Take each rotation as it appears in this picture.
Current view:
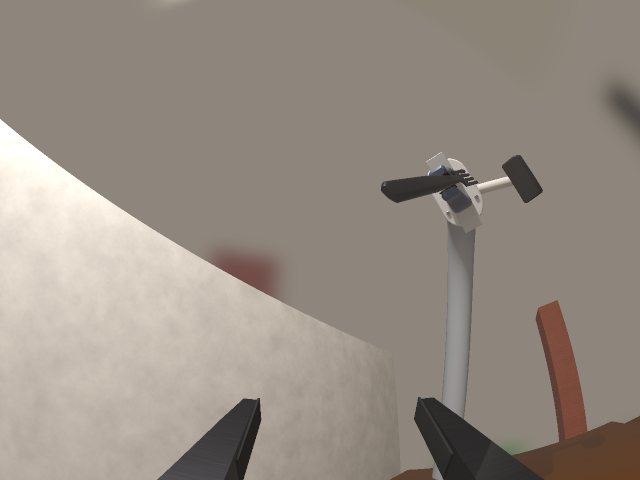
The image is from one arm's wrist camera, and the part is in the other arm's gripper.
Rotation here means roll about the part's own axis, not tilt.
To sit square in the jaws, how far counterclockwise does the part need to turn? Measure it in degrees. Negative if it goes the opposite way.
-19

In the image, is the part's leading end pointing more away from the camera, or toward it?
Toward

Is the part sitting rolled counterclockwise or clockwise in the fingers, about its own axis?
Counterclockwise
